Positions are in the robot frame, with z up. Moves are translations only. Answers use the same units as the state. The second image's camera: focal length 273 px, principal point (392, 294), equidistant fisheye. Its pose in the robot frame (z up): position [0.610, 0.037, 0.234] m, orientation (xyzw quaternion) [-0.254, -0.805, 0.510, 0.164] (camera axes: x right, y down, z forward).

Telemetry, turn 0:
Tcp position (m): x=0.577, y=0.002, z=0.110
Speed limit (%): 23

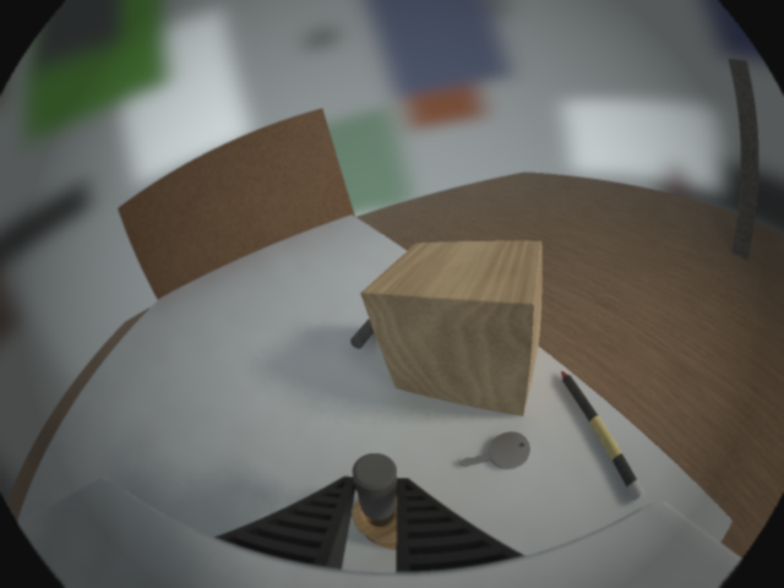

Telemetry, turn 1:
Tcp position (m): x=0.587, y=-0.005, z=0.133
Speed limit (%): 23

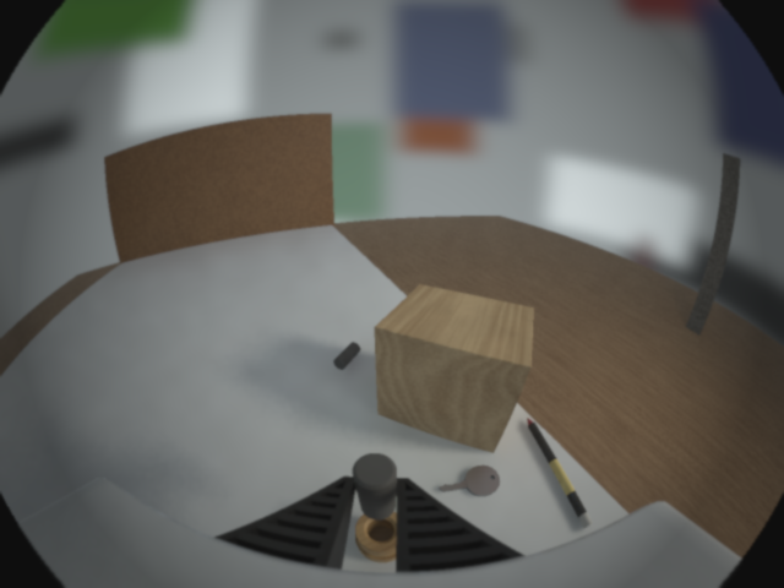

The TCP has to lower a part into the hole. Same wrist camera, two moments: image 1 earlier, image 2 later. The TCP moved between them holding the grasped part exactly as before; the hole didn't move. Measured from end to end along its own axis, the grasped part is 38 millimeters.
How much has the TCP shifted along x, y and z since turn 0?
x=0.010, y=-0.007, z=0.023
